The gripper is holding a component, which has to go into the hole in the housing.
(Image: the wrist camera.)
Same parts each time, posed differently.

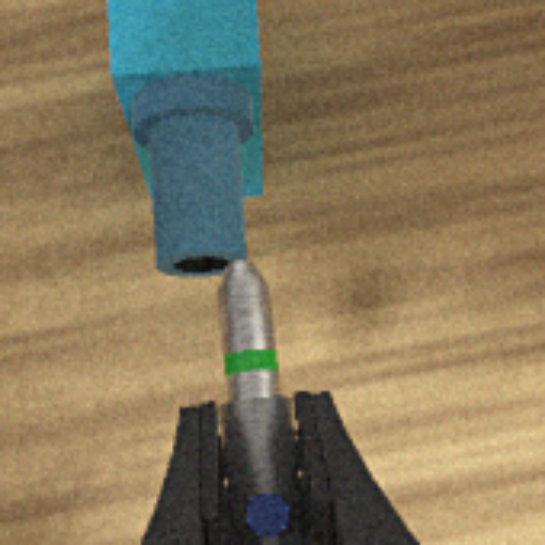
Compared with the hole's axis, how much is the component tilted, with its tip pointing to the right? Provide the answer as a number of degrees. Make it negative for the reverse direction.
-2
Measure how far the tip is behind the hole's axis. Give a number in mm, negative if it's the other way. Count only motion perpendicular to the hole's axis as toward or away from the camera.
-9.1
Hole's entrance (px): (201,264)
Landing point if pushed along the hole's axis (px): (238,240)

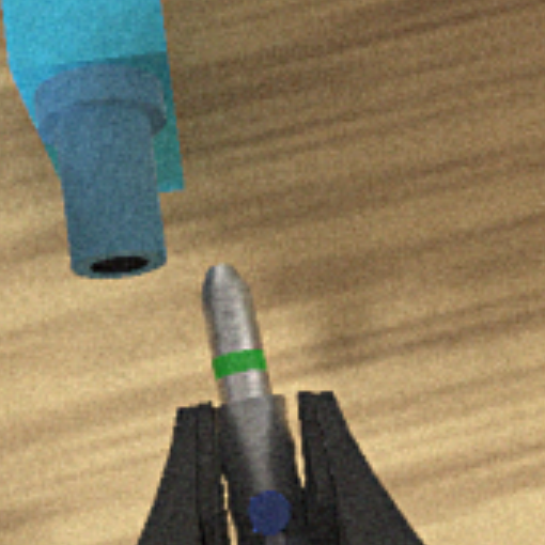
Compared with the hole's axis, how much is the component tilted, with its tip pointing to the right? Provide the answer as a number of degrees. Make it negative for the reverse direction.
-3
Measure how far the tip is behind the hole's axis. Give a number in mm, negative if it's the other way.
-2.7
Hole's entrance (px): (119,265)
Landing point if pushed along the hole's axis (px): (216,246)

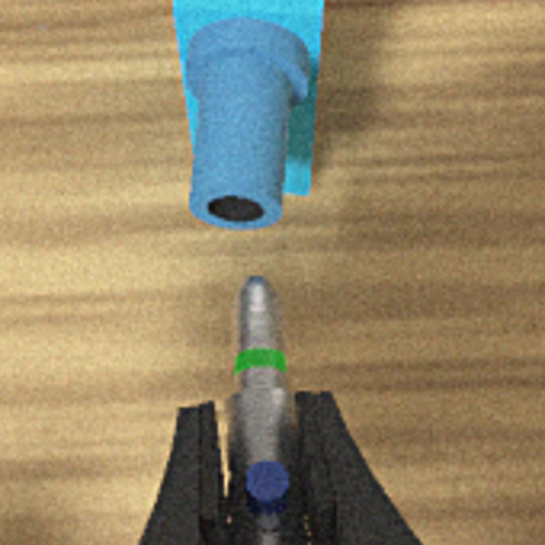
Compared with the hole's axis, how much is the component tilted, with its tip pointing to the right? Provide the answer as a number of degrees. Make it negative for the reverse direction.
-6
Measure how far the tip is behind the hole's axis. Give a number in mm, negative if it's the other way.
2.5
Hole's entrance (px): (235,209)
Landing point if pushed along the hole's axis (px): (260,220)

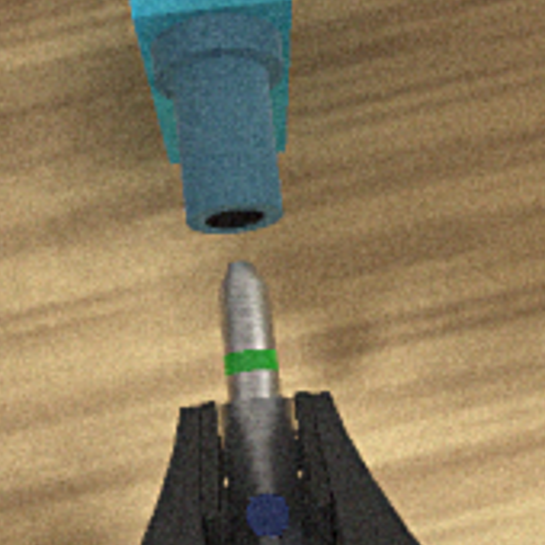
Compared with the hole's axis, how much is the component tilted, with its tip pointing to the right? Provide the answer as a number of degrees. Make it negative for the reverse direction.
0
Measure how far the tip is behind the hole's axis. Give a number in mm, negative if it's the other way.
0.0
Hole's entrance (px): (235,219)
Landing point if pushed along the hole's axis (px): (235,219)

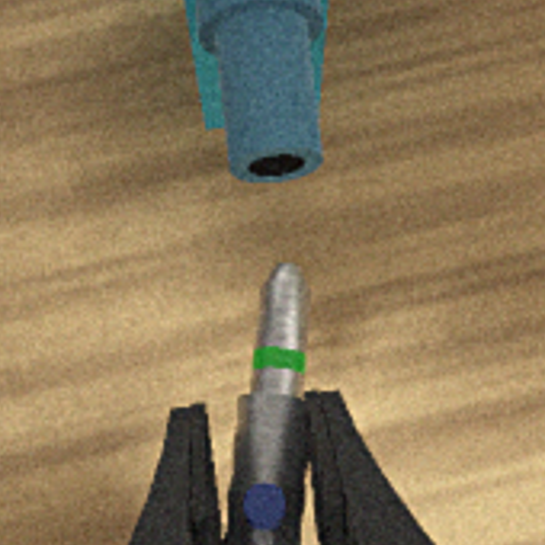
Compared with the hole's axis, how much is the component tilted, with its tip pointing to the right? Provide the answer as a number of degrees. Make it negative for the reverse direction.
11
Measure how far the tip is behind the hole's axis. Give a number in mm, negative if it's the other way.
-1.4
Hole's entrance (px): (276,165)
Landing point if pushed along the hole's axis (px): (275,161)

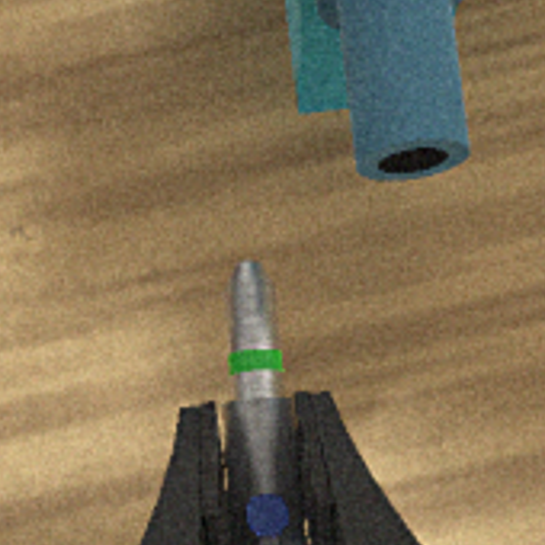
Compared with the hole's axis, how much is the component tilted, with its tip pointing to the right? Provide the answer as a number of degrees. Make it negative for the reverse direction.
1
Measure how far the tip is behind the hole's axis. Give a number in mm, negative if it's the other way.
16.0
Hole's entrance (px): (412,161)
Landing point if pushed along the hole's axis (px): (244,231)

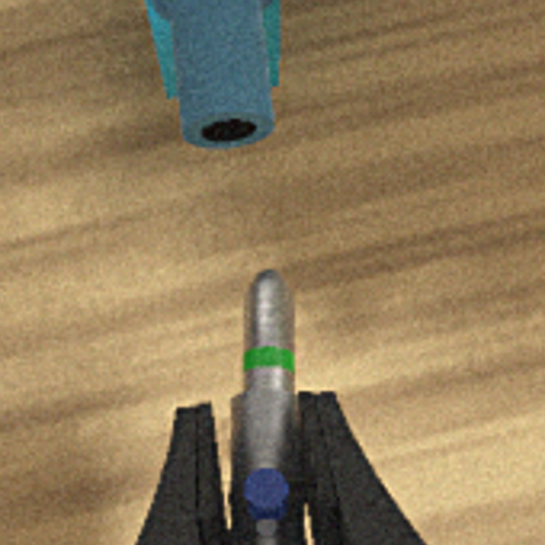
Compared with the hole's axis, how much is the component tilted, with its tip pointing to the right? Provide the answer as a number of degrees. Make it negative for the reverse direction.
6
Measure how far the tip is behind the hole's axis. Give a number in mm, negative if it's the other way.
0.6
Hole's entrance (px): (228,131)
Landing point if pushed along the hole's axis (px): (252,130)

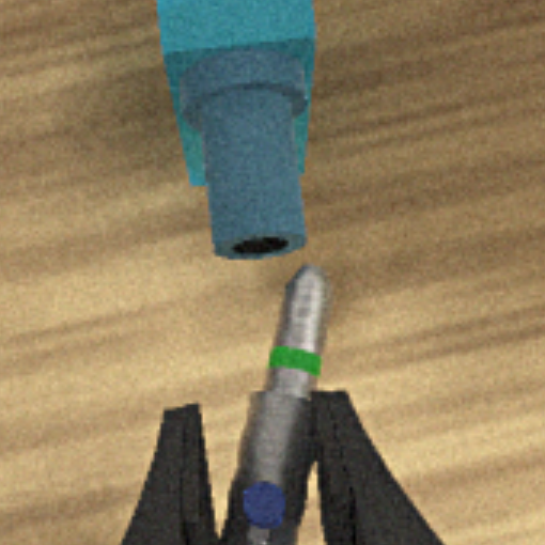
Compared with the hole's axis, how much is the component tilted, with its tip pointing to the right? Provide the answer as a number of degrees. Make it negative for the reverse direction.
18
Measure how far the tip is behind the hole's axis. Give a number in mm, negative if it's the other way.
-2.6
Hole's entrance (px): (260,246)
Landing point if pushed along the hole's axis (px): (309,234)
